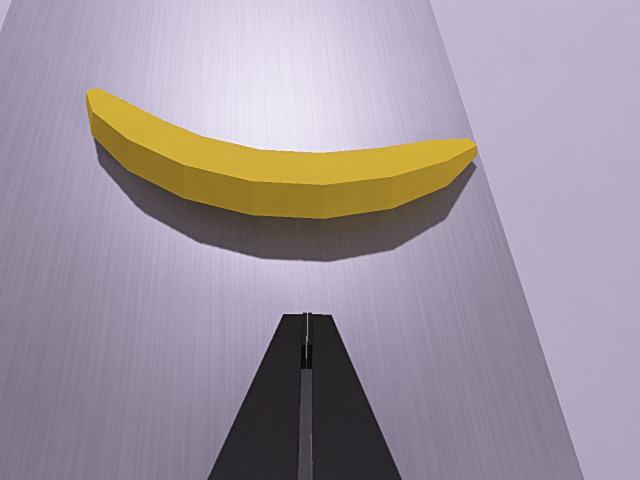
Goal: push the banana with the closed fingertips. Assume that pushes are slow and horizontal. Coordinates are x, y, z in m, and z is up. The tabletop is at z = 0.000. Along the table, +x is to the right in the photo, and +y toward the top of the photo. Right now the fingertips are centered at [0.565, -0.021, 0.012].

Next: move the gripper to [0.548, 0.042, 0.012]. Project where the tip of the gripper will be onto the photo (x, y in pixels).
[266, 173]

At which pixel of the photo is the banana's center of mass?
[264, 165]

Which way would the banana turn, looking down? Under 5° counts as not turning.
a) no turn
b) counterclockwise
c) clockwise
a
